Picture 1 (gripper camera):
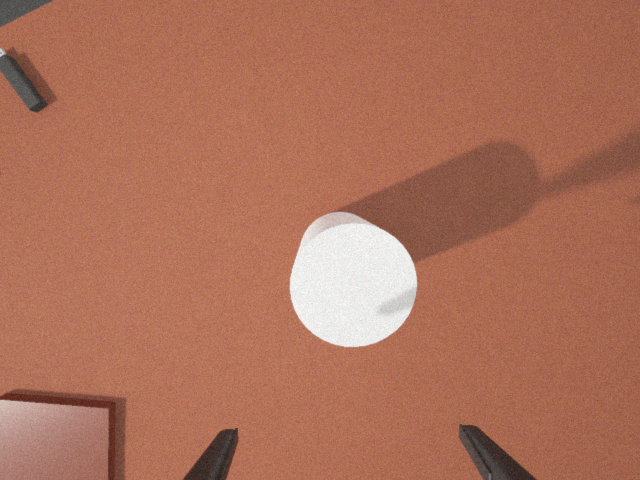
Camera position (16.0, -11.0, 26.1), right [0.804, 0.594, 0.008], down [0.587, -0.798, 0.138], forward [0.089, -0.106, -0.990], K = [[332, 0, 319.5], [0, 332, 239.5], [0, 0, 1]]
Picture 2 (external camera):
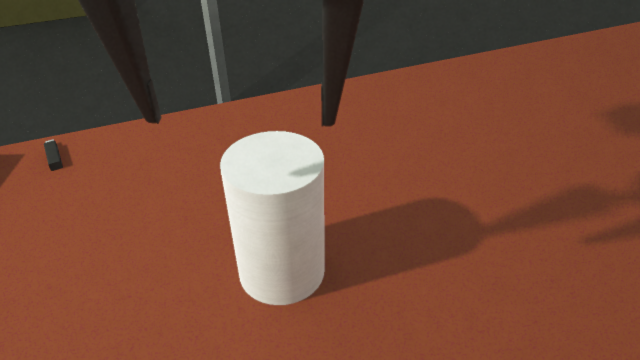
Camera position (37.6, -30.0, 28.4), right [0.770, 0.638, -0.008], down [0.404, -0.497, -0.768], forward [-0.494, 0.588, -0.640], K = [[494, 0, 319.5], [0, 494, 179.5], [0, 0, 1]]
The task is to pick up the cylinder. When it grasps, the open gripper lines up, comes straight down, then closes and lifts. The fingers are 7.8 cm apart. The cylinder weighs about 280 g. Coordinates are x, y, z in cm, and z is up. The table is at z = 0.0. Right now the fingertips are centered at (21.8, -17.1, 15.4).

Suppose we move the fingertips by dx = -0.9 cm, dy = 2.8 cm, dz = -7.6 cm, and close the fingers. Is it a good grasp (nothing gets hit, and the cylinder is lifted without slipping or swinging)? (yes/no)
yes

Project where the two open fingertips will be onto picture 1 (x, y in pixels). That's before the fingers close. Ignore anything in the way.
(284, 293) and (422, 291)

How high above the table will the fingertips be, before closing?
7.8 cm
